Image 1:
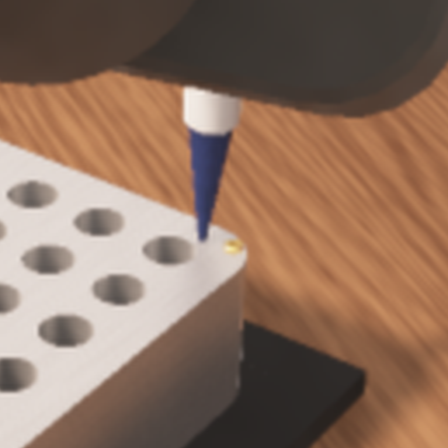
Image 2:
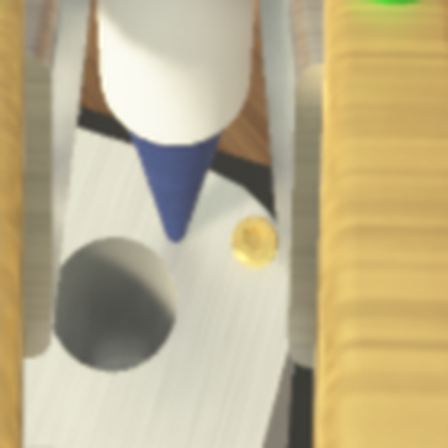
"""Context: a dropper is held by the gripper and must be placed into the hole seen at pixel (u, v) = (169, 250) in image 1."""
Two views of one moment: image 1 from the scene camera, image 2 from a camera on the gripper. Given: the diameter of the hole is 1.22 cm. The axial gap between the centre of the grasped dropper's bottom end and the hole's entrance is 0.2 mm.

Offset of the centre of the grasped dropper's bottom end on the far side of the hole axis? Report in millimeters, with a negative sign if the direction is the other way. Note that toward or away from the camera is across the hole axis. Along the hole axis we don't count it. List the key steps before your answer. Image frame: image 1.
Image 1: tip at [202, 239], hole at [169, 250]
Image 2: tip at [175, 231], hole at [113, 302]
Let g be the gap along the axis, d the offset away from image 1's camera, and s the offset to the right in image 1
s ≈ 7.3 mm
In image 1 it looks 2.8 mm out along the axis: 0.84 g + 0.55 d = 2.8
In image 2 it looks 5.2 mm out along the axis: 0.36 g + 0.93 d + 0.09 s = 5.2
Solving: g = 0.2 mm, d = 4.8 mm
Final answer: 4.8

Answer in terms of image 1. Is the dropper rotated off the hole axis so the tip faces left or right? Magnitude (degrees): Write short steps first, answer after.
Tip at [202, 239]
30 mm back along its center line: [210, 126]
If it were straight, that would be at [207, 125]
The difference has a component of 3.3 px right
At about 4.51 px/mm, that's 3.3 / 4.51 = 0.7 mm
Its top leans asin(0.7 / 30) = 1° that way, so its tip points left
Final answer: left, 1°

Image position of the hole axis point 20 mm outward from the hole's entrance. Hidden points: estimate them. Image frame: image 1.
[172, 174]

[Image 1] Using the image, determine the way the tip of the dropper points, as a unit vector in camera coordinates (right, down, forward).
[-0.05, 0.88, 0.47]

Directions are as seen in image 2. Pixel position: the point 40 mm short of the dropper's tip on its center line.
[175, 24]

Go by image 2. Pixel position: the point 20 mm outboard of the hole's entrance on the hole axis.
[102, 211]

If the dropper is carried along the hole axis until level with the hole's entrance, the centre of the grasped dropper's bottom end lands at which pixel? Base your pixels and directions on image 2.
[175, 232]

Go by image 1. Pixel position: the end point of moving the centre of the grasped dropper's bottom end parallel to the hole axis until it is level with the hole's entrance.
[202, 240]
